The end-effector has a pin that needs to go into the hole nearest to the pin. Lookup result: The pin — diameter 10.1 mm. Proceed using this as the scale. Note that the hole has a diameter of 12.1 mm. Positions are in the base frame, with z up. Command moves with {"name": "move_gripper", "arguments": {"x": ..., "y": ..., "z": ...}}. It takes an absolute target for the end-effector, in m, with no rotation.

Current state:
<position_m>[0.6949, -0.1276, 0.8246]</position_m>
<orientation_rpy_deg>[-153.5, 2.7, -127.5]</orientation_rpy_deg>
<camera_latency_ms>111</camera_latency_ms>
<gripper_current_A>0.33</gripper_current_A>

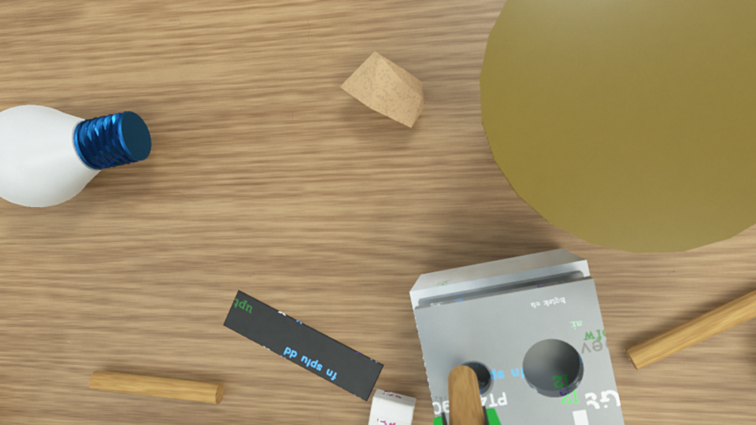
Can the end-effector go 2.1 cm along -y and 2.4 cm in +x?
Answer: {"name": "move_gripper", "arguments": {"x": 0.7189, "y": -0.1486, "z": 0.8246}}
